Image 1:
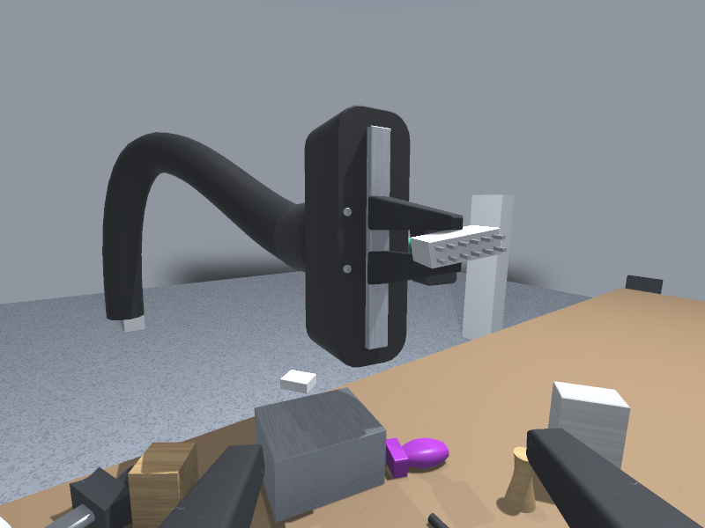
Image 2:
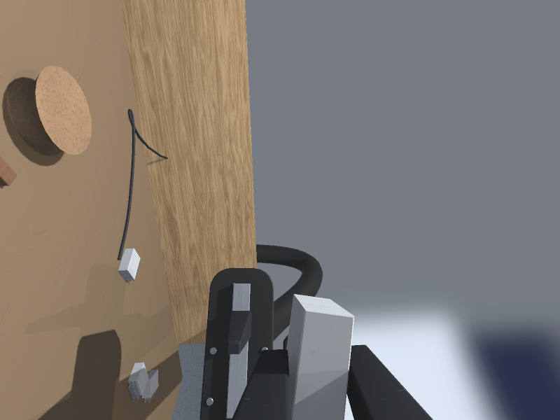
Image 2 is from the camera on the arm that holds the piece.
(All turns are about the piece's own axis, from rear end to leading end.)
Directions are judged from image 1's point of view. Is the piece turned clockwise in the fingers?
No

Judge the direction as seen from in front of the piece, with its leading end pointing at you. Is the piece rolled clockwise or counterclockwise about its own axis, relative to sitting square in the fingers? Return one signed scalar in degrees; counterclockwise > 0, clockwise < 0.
+11
